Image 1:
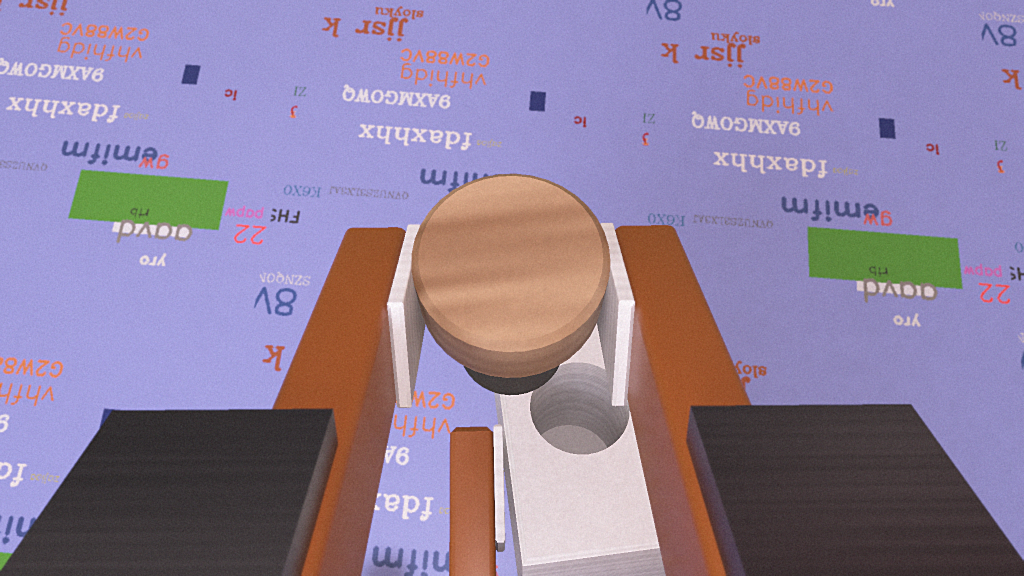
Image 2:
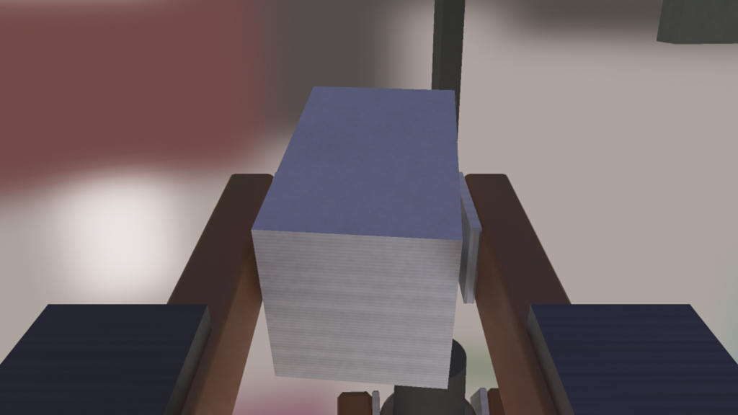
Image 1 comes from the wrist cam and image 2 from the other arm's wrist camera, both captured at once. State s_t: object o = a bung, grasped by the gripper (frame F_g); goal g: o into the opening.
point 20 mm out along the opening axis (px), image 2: [378, 347]
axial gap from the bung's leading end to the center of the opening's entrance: 23.6 mm
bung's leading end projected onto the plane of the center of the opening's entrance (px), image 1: [511, 406]
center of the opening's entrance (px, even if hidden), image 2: [377, 282]
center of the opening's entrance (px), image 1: [579, 406]

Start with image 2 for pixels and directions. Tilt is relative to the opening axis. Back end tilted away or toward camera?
toward

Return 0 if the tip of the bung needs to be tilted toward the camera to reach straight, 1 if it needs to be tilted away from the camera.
0
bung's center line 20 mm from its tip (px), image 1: [511, 292]
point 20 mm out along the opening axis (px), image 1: [588, 356]
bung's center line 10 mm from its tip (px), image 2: [429, 387]
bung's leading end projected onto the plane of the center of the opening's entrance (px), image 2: [436, 280]
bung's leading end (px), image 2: [431, 355]

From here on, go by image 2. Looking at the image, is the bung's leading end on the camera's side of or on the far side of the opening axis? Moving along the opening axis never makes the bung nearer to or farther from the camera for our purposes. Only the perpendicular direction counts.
far side

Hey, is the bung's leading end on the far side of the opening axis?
yes
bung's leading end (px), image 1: [511, 344]
